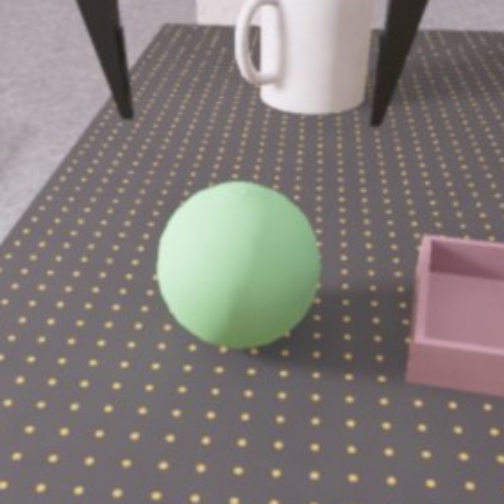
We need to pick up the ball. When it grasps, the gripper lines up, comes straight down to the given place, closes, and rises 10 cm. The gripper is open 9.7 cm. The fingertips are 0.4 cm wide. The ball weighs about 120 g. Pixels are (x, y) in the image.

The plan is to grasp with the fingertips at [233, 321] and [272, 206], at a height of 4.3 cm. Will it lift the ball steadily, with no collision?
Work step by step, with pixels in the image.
Way in: clear.
The fingers overlap it by 2.9 cm from their tips.
Width at the pads: 6.9 cm
Once gripped, the pads press on it about 15° from head-on.
Weight: about 120 g
Center of mass: [239, 267], 0.8 cm horizontally from the middle of where it's gripped
The pads can hold that.
Answer: Yes
